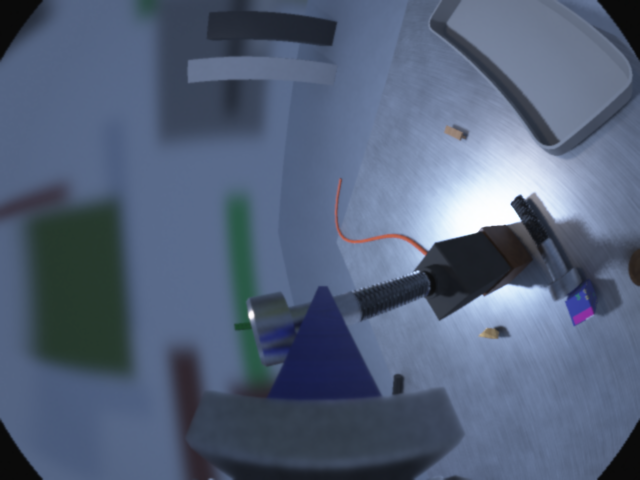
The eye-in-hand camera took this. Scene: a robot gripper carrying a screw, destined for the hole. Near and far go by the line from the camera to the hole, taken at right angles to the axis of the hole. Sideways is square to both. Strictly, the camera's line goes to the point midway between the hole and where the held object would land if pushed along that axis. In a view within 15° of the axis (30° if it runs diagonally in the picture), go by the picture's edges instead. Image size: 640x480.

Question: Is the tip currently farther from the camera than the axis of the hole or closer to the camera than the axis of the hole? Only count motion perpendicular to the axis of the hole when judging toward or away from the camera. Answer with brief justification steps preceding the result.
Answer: Tip at (420, 283), hole at (426, 283)
Gap along the axis ≈ 7.8 mm
Pushed straight in, it lands at (429, 280)
Its miss has a component of 4.2 px closer to the camera
Scale that way ≈ 1.15 px/mm
Offset = 4.2 / 1.15 = 3.7 mm
So: Closer

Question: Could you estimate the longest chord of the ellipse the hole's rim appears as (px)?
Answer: 26 px

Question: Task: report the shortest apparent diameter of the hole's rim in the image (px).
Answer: 18 px

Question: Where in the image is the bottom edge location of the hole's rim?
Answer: (430, 296)

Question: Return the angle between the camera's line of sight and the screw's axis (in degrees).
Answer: 47°

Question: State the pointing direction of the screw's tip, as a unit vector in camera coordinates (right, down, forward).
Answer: [0.92, -0.15, 0.36]

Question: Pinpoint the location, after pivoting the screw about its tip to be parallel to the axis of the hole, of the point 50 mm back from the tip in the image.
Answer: (344, 309)
